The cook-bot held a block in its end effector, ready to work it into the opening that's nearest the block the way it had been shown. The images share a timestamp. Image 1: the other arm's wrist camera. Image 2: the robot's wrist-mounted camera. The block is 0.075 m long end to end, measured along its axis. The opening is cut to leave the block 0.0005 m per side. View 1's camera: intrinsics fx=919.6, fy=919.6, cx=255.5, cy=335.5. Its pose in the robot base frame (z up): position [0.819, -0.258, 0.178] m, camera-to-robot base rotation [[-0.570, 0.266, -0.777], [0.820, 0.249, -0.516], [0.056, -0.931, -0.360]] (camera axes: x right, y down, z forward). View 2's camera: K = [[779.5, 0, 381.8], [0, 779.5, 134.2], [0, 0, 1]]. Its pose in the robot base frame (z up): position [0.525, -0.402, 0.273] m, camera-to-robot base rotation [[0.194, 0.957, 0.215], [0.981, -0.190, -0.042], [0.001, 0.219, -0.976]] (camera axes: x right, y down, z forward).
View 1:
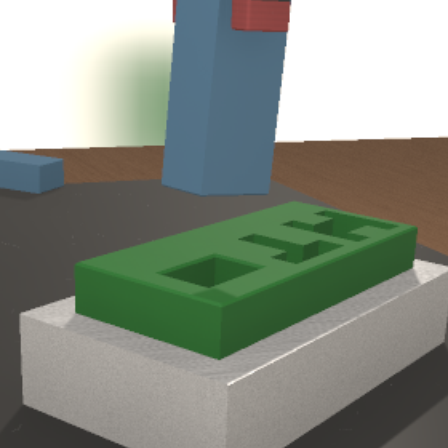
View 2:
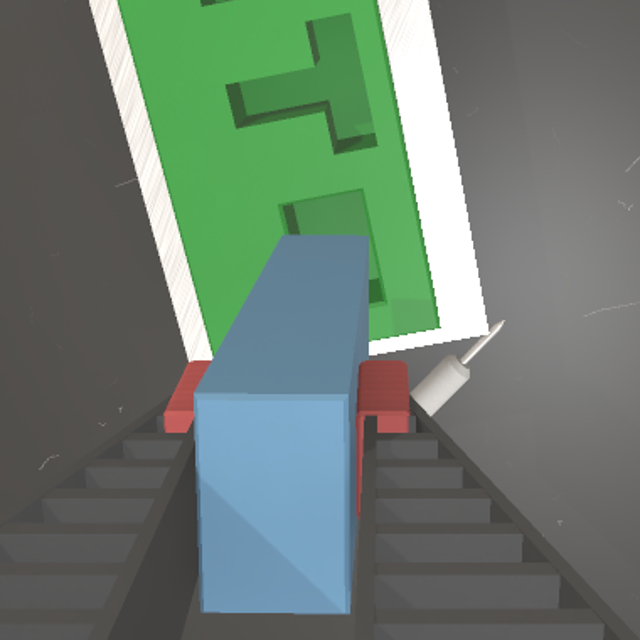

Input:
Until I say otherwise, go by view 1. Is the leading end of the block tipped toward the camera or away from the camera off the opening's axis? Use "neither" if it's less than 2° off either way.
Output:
toward
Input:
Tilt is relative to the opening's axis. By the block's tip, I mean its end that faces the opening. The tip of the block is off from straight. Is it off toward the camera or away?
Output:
toward
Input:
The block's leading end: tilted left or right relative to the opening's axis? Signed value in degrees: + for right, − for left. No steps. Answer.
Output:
-3
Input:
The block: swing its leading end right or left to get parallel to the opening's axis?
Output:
right
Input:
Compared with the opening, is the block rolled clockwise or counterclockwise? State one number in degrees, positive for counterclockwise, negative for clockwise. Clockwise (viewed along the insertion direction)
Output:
-11
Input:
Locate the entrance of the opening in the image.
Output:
(212, 269)
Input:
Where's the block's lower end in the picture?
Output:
(215, 190)
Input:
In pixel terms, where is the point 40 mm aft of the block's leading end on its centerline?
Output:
(229, 57)
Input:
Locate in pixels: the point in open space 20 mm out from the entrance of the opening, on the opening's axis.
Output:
(214, 208)
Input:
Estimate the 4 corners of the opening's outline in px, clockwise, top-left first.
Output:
(158, 272), (215, 254), (263, 266), (208, 286)
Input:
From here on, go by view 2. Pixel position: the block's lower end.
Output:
(326, 298)
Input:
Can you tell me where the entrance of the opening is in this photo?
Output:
(333, 255)
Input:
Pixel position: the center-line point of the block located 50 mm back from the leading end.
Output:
(297, 408)
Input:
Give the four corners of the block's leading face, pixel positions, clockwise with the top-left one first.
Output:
(285, 237), (366, 237), (366, 359), (287, 358)
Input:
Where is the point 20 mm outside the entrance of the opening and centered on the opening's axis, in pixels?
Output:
(328, 288)
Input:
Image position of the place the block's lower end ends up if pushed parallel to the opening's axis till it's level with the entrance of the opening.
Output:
(333, 254)
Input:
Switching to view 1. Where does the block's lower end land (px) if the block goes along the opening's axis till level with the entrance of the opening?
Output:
(212, 269)
